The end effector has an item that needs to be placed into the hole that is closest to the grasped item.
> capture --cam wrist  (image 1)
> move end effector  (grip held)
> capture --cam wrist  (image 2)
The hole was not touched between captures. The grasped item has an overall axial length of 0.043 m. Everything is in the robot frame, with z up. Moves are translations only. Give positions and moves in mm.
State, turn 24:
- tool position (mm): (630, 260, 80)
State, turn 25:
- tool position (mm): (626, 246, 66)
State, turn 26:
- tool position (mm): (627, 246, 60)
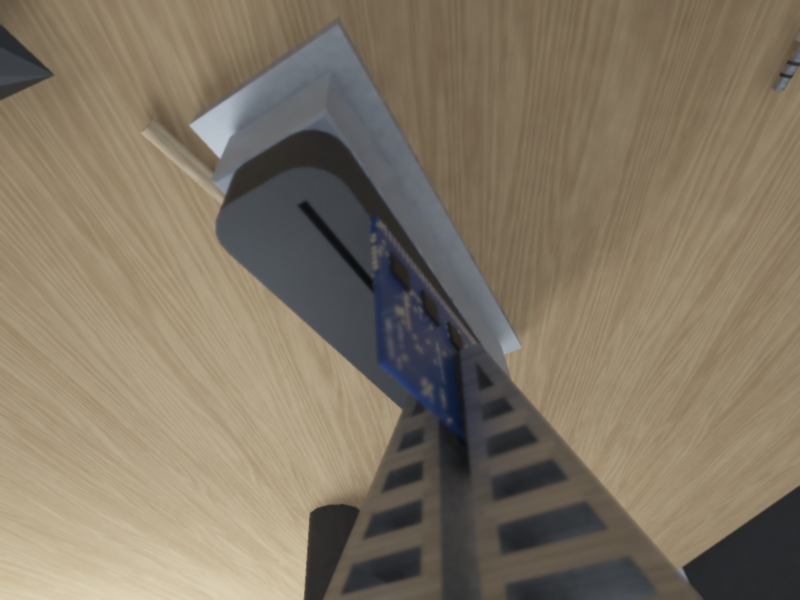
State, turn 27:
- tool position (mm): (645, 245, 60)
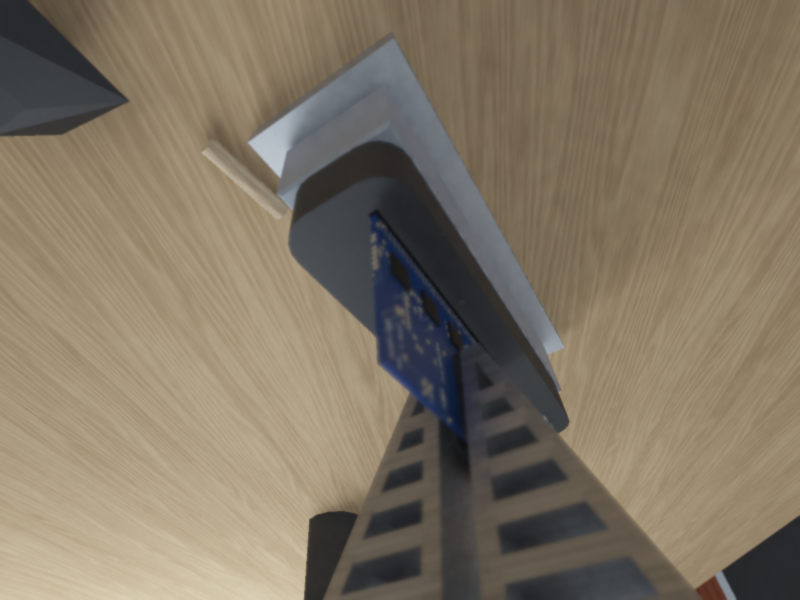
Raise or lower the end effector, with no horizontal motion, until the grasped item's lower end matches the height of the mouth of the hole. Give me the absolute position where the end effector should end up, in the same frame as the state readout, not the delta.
(645, 245, 59)
